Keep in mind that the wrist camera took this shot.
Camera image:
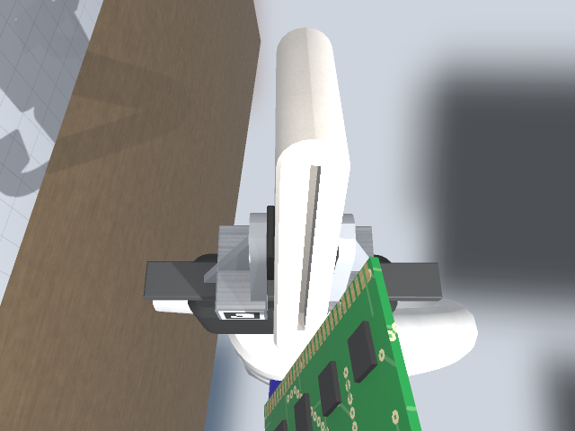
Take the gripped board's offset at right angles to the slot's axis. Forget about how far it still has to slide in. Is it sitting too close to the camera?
Yes

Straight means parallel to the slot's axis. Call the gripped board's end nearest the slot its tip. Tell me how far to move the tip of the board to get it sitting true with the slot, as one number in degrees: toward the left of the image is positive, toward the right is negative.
-3°

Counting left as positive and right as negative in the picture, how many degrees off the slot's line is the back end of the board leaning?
-3°

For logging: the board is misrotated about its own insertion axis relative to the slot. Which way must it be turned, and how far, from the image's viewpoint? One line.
counterclockwise 17 degrees

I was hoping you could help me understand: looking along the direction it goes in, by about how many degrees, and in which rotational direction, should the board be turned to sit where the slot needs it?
17° counterclockwise

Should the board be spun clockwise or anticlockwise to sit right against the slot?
anticlockwise
